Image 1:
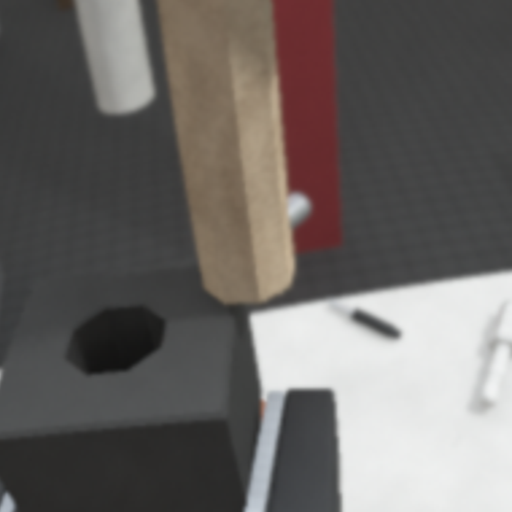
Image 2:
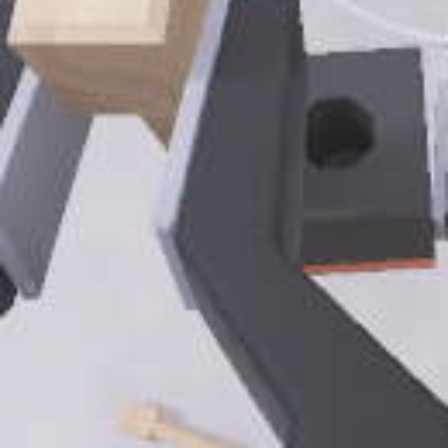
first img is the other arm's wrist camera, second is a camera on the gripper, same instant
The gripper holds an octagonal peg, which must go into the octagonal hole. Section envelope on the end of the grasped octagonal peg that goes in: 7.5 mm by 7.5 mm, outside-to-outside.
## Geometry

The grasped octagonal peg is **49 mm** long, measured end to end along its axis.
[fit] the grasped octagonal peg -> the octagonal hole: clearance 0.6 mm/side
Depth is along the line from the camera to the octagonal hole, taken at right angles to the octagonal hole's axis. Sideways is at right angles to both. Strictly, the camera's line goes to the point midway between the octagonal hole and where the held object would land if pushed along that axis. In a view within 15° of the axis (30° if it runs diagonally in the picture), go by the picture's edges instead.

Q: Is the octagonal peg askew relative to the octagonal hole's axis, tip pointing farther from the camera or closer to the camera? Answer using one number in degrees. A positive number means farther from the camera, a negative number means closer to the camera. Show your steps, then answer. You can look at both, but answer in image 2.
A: If it were straight, the octagonal peg would be seen about 24° from end-on
It's seen about 21° from end-on
Its rear end leans 24 - 21 = 3° closer to the camera, so its tip points farther from the camera
So: 3

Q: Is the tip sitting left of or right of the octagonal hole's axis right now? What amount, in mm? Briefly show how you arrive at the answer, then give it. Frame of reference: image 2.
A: Tip at (232, 180), octagonal hole at (334, 132)
Gap along the axis ≈ 0.6 mm
Pushed straight in, it lands at (233, 182)
Its miss has a component of 112.6 px left
Scale that way ≈ 8.86 px/mm
Offset = 112.6 / 8.86 = 12.7 mm
So: 12.7 mm left
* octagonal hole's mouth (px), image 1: (114, 336)
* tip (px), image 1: (250, 281)
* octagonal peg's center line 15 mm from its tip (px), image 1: (229, 125)
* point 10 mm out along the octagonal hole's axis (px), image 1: (85, 240)
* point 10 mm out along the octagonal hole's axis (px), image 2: (324, 94)
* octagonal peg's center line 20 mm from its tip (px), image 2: (190, 115)
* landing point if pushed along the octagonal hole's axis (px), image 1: (250, 286)
